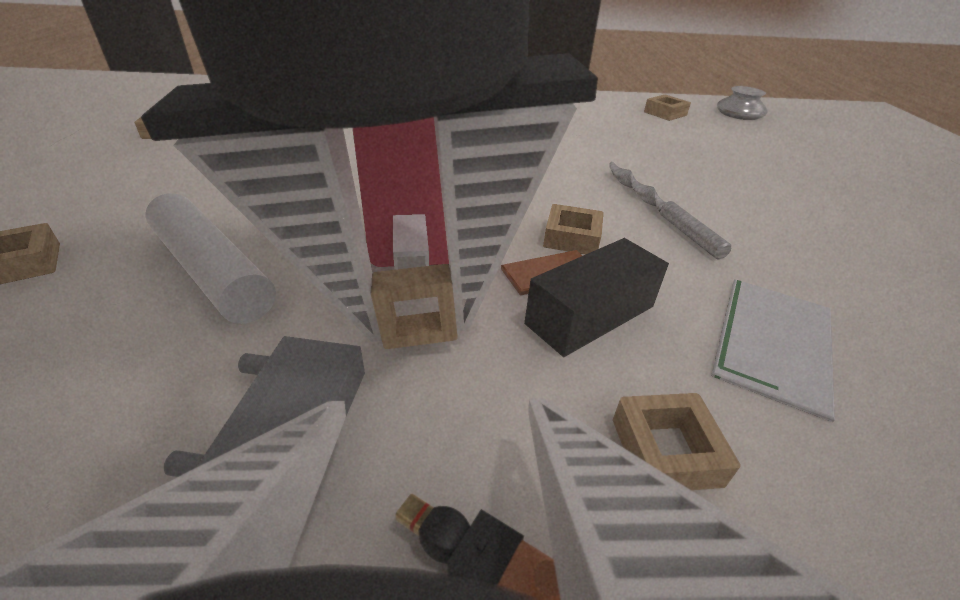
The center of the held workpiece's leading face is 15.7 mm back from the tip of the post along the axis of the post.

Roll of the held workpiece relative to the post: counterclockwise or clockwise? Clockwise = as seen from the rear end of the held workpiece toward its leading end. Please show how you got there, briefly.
Across its leading end, its midline runs from (378,301) to (452,292)
Matched to the post, that would run from (377,299) to (452,295)
So it's rolled about 5° counterclockwise
Answer: Counterclockwise
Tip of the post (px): (411,267)
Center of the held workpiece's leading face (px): (415,297)
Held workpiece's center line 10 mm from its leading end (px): (416,316)
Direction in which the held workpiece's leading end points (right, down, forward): [-0.13, -0.63, 0.76]
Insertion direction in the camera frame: [-0.13, -0.63, 0.76]
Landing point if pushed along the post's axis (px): (413,271)
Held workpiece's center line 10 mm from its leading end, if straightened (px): (416,316)
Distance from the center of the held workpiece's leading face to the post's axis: 1.6 mm
